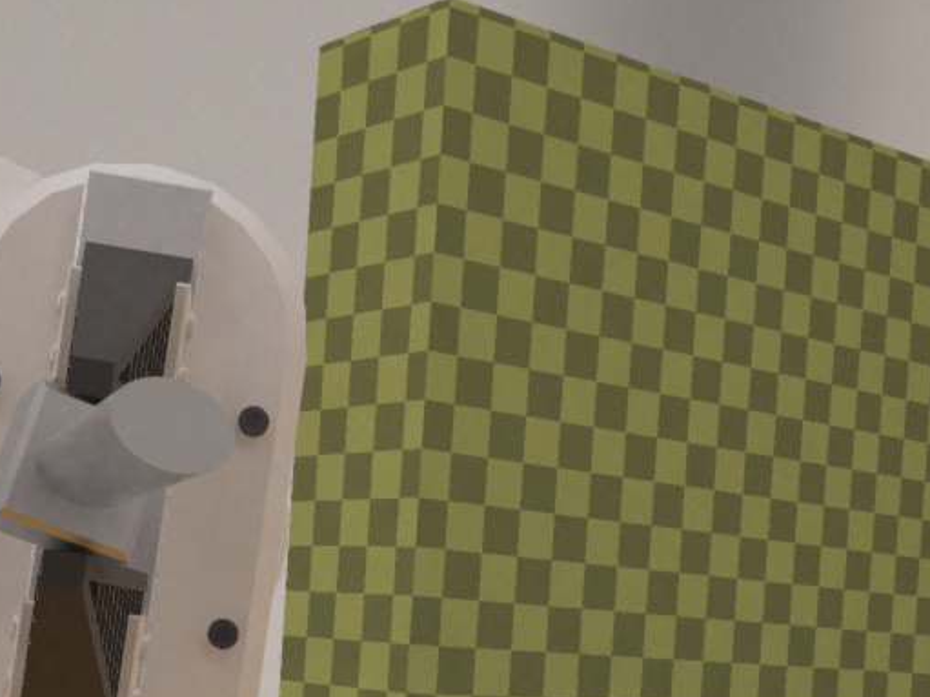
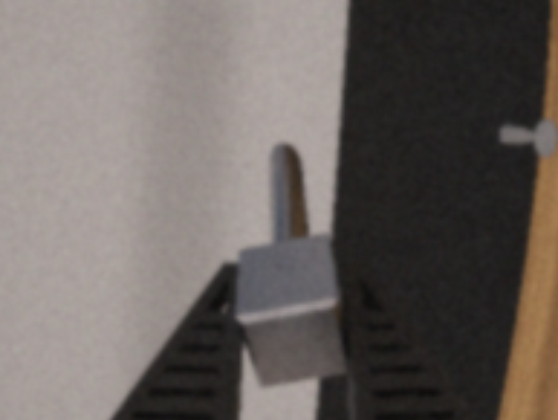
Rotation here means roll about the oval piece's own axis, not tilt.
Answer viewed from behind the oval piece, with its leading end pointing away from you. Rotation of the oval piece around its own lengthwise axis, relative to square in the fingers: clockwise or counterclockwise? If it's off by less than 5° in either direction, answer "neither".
Counterclockwise

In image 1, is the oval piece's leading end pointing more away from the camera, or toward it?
Toward

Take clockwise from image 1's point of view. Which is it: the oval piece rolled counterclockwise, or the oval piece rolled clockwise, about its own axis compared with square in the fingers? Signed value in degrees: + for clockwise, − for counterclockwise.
+12

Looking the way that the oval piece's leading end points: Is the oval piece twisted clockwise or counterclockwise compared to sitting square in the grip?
Counterclockwise

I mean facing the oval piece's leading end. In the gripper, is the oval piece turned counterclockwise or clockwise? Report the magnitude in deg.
Clockwise, 12°
